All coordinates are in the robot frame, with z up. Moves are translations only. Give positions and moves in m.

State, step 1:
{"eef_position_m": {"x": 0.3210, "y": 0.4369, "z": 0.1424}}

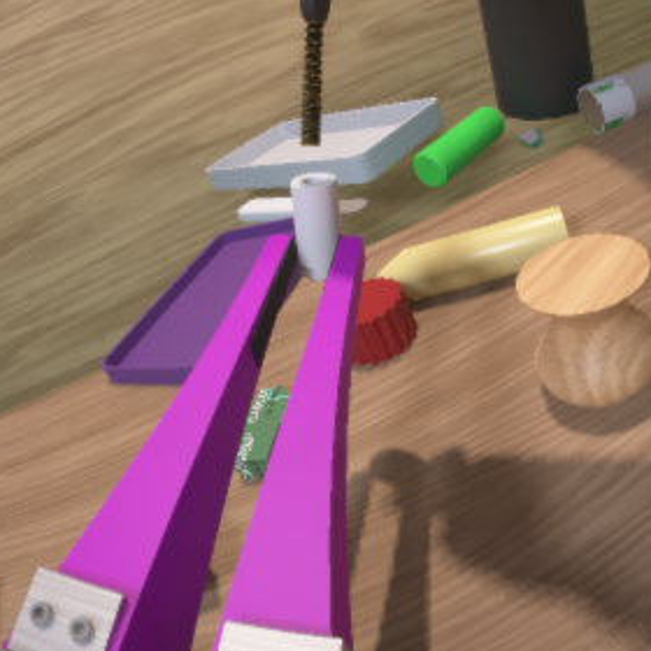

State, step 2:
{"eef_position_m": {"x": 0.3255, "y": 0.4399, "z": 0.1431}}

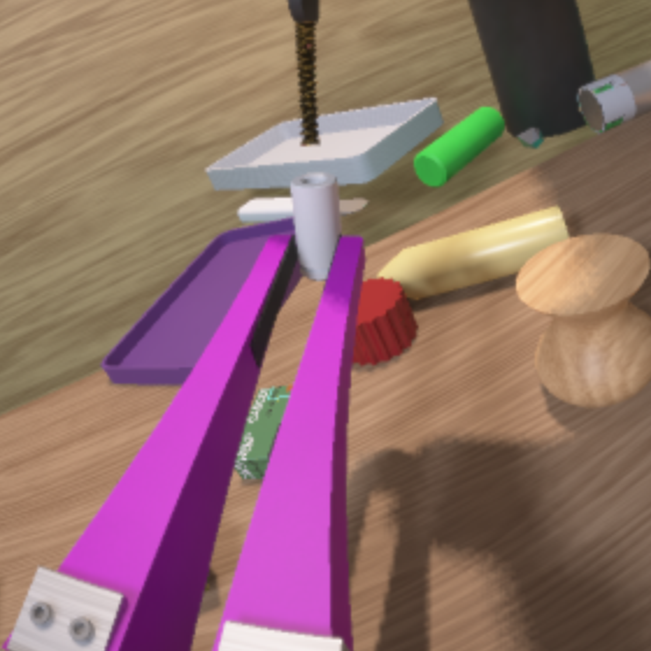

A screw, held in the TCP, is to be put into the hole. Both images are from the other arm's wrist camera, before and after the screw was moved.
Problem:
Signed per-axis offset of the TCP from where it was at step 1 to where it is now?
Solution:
{"x": 0.0045, "y": 0.0030, "z": 0.0007}
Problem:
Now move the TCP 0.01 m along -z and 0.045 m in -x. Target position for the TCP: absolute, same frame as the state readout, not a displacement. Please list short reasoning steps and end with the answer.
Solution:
Now at {"x": 0.3255, "y": 0.4399, "z": 0.1431}
Move by {"x": -0.0450, "y": 0.0000, "z": -0.0100}
x: 0.3255 - 0.0450 = 0.2805
y: 0.4399 + 0.0000 = 0.4399
z: 0.1431 - 0.0100 = 0.1331
Final answer: {"x": 0.2805, "y": 0.4399, "z": 0.1331}
